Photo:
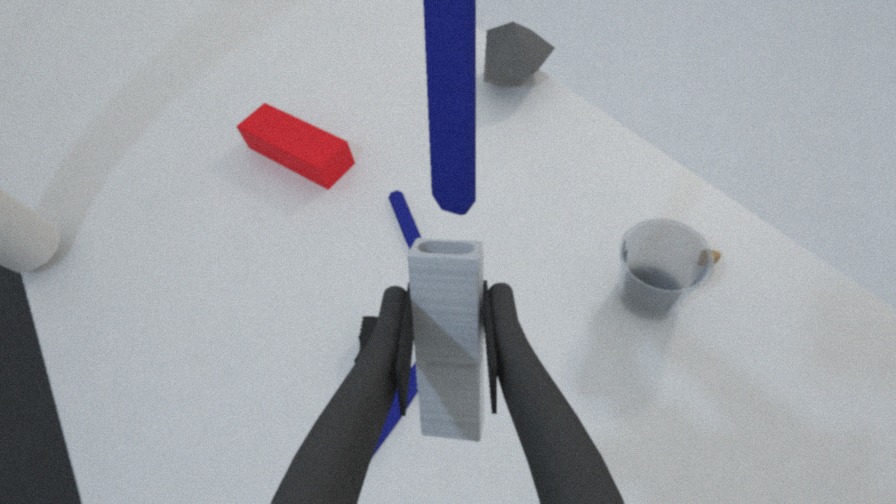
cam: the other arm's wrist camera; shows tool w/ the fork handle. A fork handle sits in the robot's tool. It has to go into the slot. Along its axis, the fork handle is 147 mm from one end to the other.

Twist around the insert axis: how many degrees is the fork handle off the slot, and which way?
26°, clockwise
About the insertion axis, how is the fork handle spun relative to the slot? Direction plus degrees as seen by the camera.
CW 26°
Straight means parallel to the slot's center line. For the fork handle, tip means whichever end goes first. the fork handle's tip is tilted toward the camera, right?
no
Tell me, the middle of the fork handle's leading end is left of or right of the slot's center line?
Right
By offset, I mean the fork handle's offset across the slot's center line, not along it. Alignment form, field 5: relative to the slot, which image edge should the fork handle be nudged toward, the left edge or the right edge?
Left edge
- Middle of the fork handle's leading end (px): [453, 210]
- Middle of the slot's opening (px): [445, 247]
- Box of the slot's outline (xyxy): [417, 240, 474, 254]
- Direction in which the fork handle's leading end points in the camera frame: [0.03, 0.87, 0.49]
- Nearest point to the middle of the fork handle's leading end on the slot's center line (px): [444, 210]
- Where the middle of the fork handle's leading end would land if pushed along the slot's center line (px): [454, 247]
